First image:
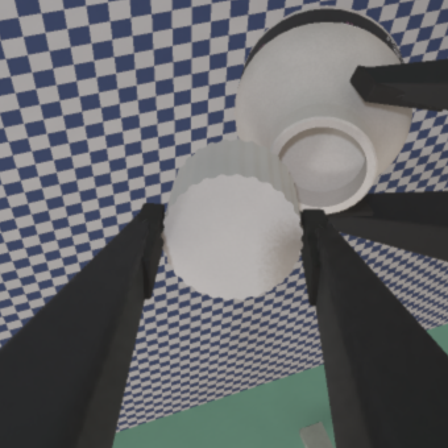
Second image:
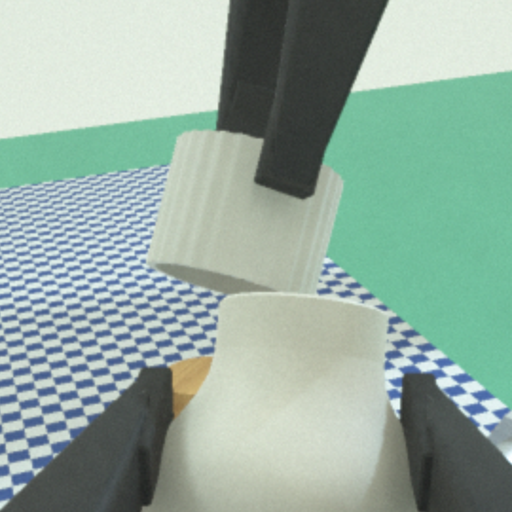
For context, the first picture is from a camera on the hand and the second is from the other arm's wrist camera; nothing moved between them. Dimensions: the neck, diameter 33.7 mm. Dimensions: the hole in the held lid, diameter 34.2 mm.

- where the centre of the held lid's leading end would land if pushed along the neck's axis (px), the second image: (226, 317)
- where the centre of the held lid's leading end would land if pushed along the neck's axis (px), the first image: (236, 187)
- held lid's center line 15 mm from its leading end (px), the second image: (245, 221)
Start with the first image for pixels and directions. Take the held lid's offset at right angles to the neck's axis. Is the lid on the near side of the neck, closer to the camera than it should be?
No
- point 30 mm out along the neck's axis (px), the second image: (317, 160)
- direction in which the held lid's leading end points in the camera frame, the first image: [0.03, -0.48, 0.88]
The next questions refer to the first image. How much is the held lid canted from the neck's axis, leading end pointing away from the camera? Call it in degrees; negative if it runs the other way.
8
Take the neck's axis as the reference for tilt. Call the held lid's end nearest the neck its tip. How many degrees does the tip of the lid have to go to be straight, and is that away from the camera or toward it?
8°, toward the camera
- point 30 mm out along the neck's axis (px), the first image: (320, 222)
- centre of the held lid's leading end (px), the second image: (229, 286)
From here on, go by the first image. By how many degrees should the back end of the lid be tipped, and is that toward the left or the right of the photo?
5°, toward the left.
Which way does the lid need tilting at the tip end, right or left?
Right
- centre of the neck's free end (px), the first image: (321, 168)
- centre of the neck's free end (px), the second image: (304, 308)
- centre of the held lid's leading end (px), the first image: (233, 198)
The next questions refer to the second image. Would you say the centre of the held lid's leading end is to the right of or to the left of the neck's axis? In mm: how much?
16.1 mm left
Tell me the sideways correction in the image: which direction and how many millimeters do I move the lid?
Right, 16.1 mm
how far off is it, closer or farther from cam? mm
farther, 22.0 mm
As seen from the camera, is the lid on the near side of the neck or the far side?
far
